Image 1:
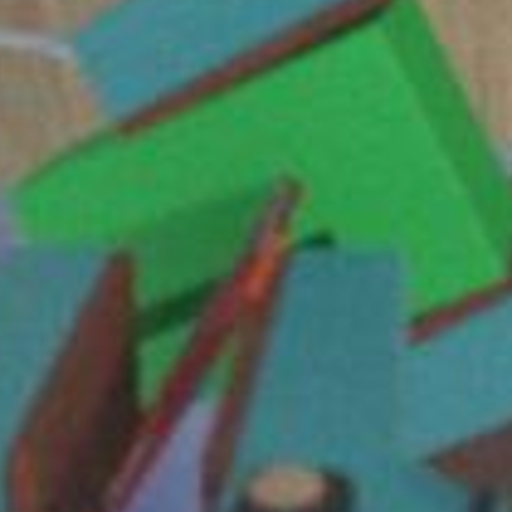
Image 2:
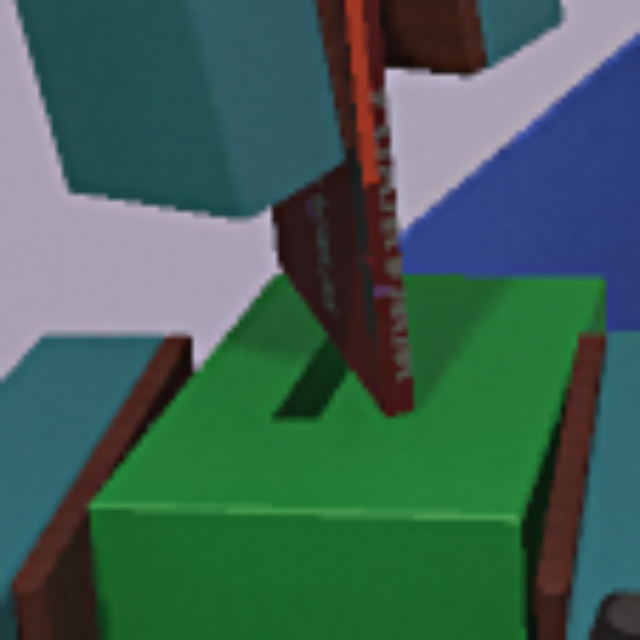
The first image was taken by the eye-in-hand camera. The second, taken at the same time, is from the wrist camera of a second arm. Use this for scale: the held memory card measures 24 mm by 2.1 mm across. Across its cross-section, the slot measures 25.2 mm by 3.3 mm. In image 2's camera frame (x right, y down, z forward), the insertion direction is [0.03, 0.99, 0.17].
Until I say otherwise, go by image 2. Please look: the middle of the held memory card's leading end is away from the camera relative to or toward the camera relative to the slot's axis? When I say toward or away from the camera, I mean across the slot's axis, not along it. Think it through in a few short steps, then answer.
Image 2: leading end at (342, 334), slot at (339, 349)
Image 1: leading end at (233, 282), slot at (225, 289)
Let g be the gap along the axis, d the offset away from image 2's camera, and s the offset to the right in image 2
s ≈ 0.2 mm
In image 2 it looks 1.0 mm out along the axis: 0.94 g + 0.35 d = 1.0
In image 1 it looks -1.1 mm out along the axis: 0.49 g + 0.86 d - 0.17 s = -1.1
Solving: g = 1.9 mm, d = -2.3 mm
=> Toward
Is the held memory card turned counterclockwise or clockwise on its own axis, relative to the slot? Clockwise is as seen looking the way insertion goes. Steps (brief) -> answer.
Across its leading end, its midline runs from (328, 338) to (356, 330)
Matched to the slot, that would run from (327, 334) to (356, 335)
So it's rolled about 32° counterclockwise
=> Counterclockwise
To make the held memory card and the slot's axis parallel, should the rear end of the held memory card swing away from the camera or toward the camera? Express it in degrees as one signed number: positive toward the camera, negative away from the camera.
-10
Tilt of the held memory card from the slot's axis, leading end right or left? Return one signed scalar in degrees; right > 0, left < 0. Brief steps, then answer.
Leading end at (342, 334)
10 mm back along its center line: (329, 209)
If it were straight, that would be at (335, 199)
The difference has a component of 6.5 px left
At about 14.28 px/mm, that's 6.5 / 14.28 = 0.5 mm
Its rear end leans asin(0.5 / 10) = 3° that way, so its leading end points right
=> 3
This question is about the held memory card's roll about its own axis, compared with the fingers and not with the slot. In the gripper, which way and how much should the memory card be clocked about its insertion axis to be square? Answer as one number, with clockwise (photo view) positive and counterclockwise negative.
-32°
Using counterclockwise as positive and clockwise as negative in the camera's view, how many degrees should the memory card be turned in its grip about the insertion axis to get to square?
+32°
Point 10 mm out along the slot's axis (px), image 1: (191, 332)
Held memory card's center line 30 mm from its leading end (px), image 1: (176, 402)
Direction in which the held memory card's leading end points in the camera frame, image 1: [0.06, -0.12, 0.99]
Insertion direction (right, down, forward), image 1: [0.21, -0.19, 0.96]
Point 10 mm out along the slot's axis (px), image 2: (333, 216)
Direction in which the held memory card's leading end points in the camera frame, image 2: [0.05, 0.94, 0.34]
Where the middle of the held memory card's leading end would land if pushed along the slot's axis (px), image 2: (343, 361)
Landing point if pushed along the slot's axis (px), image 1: (240, 274)
